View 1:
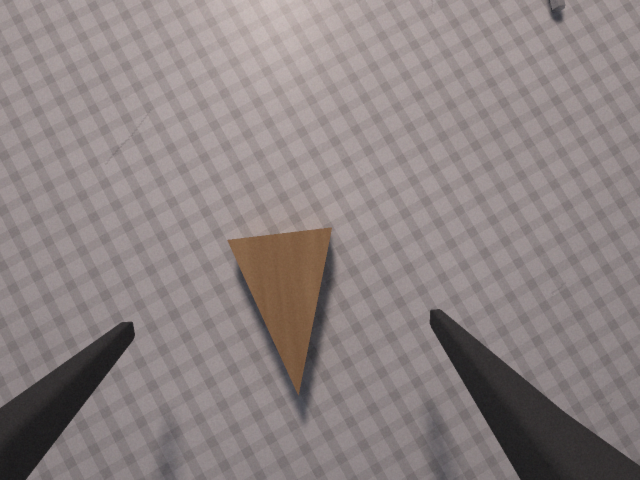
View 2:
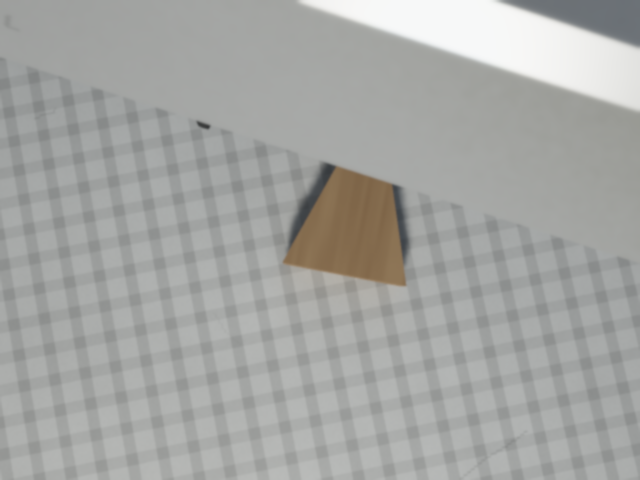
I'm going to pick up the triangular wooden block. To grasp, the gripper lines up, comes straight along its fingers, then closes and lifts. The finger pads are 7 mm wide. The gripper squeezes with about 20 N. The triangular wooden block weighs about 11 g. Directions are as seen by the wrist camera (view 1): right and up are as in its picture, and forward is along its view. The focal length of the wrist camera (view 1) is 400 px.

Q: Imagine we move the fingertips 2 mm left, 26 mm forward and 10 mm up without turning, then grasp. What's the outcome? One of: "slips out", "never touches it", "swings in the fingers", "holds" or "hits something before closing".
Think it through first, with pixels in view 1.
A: Open fingertips: (159, 288) and (405, 278)
Their height above the table: 11 mm
Way in: clear.
The fingers overlap it by 5 mm from their tips.
Width at the pads: 28 mm
Once gripped, the pads press on it about 20° from head-on.
Weight: about 11 g
Center of mass: (287, 285)
The pads can hold that.
Answer: holds

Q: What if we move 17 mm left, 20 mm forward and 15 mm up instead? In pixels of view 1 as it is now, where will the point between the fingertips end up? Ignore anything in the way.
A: (242, 271)
